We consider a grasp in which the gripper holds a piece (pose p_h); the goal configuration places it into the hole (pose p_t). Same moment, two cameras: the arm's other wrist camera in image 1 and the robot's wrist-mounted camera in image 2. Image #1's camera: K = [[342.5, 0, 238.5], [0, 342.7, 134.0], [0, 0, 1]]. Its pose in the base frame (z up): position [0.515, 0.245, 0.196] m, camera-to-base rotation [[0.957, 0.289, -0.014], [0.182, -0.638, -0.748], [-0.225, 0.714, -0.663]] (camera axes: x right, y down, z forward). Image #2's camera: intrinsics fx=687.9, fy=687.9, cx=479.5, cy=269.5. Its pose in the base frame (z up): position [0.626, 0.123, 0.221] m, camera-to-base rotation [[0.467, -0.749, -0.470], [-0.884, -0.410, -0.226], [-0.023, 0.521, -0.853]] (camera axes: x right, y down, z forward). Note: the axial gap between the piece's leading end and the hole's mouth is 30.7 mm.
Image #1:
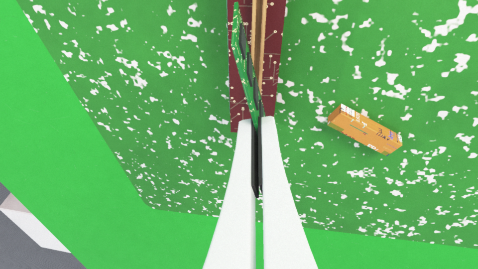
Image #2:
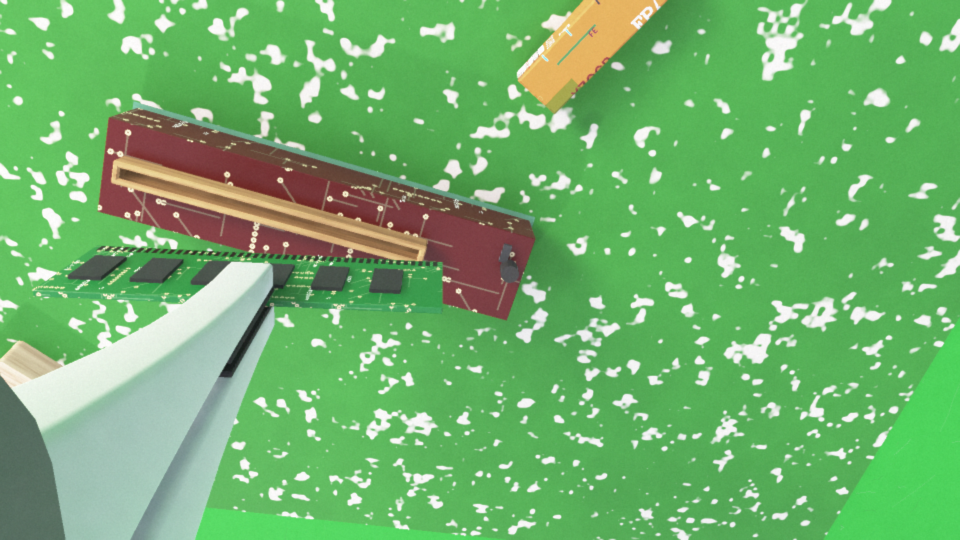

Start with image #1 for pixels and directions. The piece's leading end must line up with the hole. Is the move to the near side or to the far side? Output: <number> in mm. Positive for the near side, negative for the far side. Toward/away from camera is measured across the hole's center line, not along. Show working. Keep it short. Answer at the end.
Image #1: leading end at (257, 86), hole at (257, 39)
Image #2: leading end at (273, 256), hole at (272, 215)
Let g be the gap along the axis, d the offset away from image #1's camera, and s the offset to the right in image #1
s ≈ -0.3 mm
In image #1 it looks 22.7 mm out along the axis: 0.52 g + 0.85 d = 22.7
In image #2 it looks 8.5 mm out along the axis: 0.38 g - 0.44 d - 0.82 s = 8.5
Solving: g = 30.8 mm, d = 7.9 mm
Answer: +7.9
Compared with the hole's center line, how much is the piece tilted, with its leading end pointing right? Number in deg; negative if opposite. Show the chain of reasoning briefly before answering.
Leading end at (257, 86)
30 mm back along its center line: (257, 129)
If it were straight, that would be at (256, 128)
The difference has a component of 0.8 px right
At about 2.23 px/mm, that's 0.8 / 2.23 = 0.4 mm
Its tail end leans asin(0.4 / 30) = 1° that way, so its leading end points left
Answer: -1
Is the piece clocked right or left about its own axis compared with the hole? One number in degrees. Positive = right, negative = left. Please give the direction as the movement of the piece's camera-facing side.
-13
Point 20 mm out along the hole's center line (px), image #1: (257, 61)
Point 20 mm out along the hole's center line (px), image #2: (255, 236)
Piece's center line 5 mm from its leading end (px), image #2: (268, 262)
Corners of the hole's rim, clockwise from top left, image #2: (121, 168), (417, 250), (414, 260), (120, 179)
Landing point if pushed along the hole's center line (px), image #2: (297, 222)
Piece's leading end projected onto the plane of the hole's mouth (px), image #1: (257, 51)
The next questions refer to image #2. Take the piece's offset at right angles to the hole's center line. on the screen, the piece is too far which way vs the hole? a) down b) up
a
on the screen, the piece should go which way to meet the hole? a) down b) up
b
